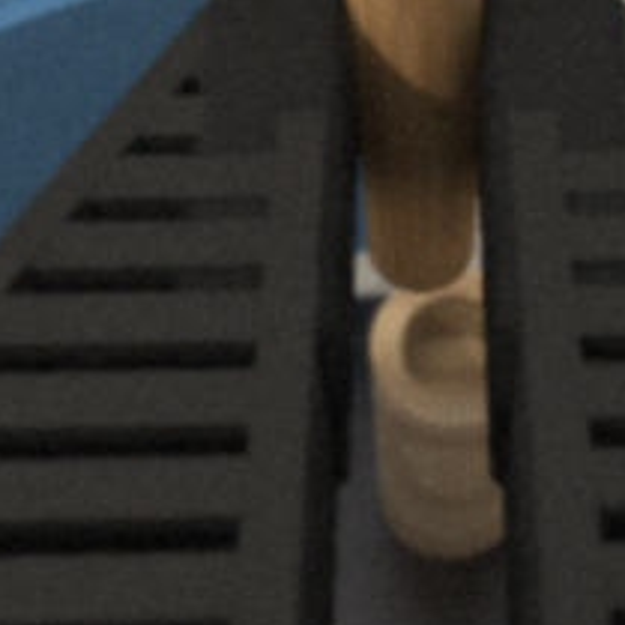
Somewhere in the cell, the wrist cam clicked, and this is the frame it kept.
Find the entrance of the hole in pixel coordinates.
[455, 343]
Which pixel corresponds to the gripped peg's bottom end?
[421, 244]
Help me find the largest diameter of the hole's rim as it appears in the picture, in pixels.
108 px
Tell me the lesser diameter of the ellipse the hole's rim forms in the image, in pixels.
100 px
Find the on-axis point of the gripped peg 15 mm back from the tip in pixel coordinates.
[418, 123]
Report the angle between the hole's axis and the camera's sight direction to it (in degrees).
26 degrees
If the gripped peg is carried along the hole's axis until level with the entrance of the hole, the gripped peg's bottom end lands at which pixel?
[422, 426]
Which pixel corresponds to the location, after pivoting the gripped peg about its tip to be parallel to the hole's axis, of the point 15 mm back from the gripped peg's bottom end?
[420, 123]
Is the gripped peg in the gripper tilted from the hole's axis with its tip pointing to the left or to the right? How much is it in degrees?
Right, 1 degree
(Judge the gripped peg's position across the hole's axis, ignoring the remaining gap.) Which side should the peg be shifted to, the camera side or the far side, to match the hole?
The far side, 8 mm.
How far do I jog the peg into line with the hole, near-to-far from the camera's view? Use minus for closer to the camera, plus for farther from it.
+8 mm
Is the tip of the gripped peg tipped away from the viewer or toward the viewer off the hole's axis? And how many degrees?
0 degrees
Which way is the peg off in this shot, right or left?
It's off to the left.
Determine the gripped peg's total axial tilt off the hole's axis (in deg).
1 degree
